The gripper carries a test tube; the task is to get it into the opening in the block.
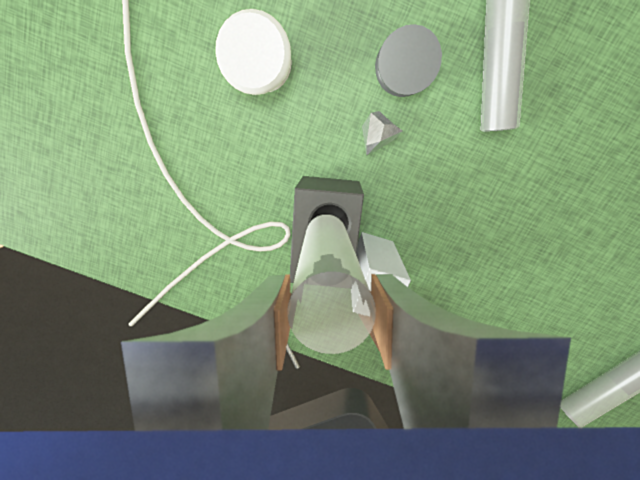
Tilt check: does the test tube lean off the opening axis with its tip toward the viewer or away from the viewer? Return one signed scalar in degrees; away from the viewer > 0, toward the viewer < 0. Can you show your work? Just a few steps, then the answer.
Tip at (326, 234)
50 mm back along its center line: (327, 251)
If it were straight, that would be at (323, 263)
The difference has a component of 11.4 px toward the viewer
At about 1.69 px/mm, that's 11.4 / 1.69 = 6.7 mm
Its back end leans asin(6.7 / 50) = 8° that way, so its tip points away from the viewer
Answer: 8
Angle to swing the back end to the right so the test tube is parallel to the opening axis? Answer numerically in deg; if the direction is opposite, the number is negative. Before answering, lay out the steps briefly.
Tip at (326, 234)
50 mm back along its center line: (327, 251)
If it were straight, that would be at (323, 263)
The difference has a component of 3.3 px to the right
At about 1.83 px/mm, that's 3.3 / 1.83 = 1.8 mm
Its back end leans asin(1.8 / 50) = 2° that way, so its tip points to the left
Answer: -2
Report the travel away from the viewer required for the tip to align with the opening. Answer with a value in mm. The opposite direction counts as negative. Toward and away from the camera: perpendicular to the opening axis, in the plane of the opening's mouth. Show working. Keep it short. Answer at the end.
Tip at (326, 234), opening at (329, 223)
Gap along the axis ≈ 23.1 mm
Pushed straight in, it lands at (327, 224)
Its miss has a component of 1.0 px away from the viewer
Scale that way ≈ 1.26 px/mm
Offset = 1.0 / 1.26 = 0.8 mm
Answer: -0.8
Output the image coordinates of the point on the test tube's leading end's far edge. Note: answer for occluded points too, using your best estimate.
(324, 251)
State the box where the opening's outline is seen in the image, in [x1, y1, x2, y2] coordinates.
[310, 205, 348, 241]
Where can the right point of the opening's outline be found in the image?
(348, 225)
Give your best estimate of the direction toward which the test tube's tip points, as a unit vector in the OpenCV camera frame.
[0.01, -0.21, 0.98]
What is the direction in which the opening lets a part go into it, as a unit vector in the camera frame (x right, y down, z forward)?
[0.05, -0.33, 0.94]
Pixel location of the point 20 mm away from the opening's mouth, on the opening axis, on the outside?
(328, 232)
